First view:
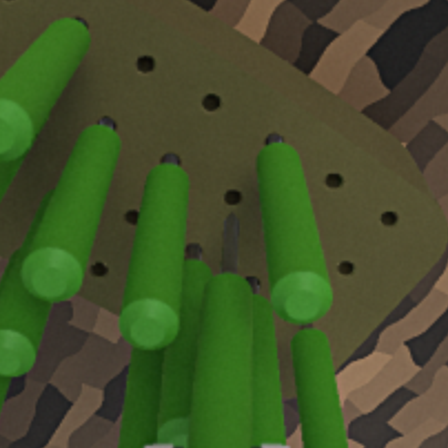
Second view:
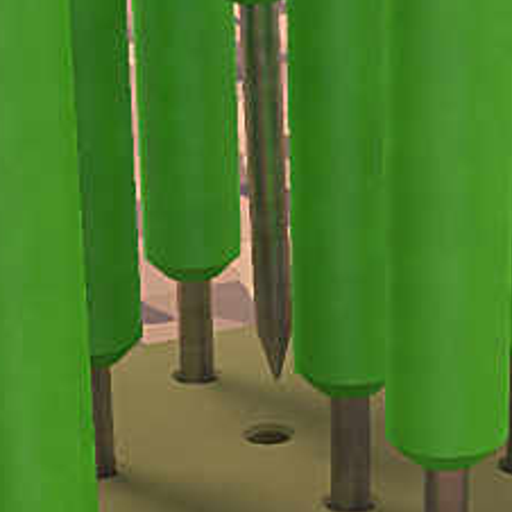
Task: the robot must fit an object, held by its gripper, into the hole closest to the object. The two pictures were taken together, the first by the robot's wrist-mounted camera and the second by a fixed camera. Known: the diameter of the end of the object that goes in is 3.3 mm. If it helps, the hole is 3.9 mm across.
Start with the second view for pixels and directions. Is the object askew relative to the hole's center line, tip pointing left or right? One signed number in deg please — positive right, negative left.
+1.3

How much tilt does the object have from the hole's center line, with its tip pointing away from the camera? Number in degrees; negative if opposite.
+1.8

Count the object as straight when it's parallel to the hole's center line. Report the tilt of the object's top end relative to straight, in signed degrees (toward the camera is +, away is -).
+1.8°
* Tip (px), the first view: (232, 213)
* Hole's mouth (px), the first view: (232, 198)
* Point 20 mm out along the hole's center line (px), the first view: (233, 237)
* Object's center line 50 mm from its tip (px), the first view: (225, 335)
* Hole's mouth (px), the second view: (268, 434)
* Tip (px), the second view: (276, 378)
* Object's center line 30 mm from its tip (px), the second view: (260, 47)
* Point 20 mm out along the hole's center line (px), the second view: (263, 221)
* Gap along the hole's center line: 5.6 mm
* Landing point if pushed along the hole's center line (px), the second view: (278, 436)
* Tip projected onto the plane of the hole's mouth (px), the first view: (231, 202)
